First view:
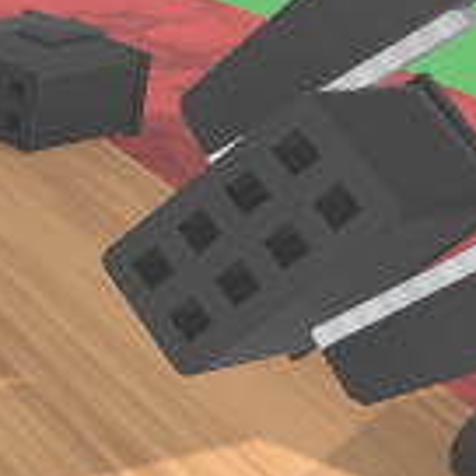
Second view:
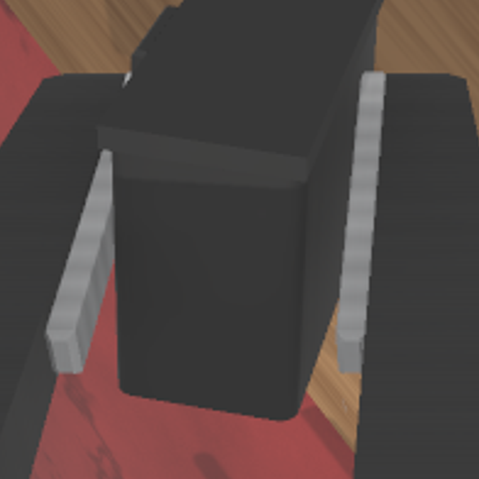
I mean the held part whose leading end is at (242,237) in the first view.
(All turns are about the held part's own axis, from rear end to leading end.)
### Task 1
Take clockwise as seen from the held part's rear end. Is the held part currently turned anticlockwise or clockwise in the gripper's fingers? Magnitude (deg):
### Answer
9° clockwise

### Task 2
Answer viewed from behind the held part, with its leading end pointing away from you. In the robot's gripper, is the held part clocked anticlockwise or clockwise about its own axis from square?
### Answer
Clockwise

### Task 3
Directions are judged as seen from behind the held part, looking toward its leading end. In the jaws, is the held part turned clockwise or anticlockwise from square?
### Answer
Clockwise
